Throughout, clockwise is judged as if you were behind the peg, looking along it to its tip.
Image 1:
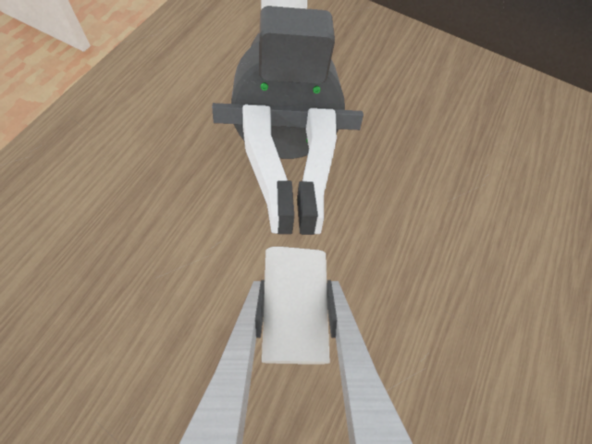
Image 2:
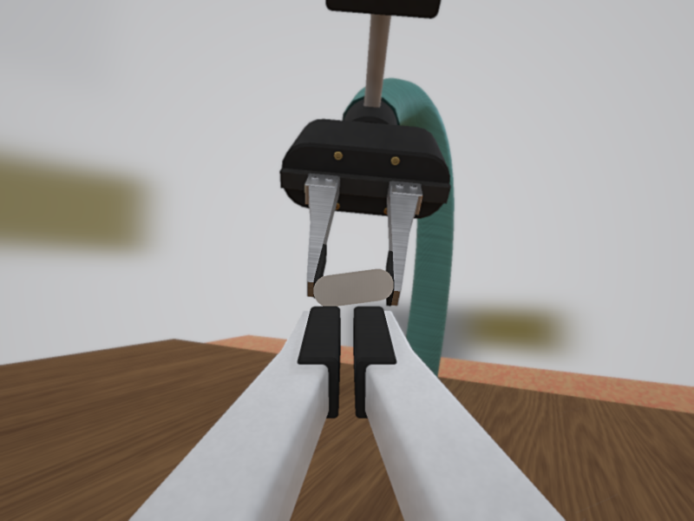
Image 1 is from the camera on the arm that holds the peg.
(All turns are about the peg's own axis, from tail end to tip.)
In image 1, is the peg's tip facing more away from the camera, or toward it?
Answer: Away
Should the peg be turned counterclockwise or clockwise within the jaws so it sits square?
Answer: Counterclockwise
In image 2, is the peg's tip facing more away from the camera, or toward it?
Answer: Toward
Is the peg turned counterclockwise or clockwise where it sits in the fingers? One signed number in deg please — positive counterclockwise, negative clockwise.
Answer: -13
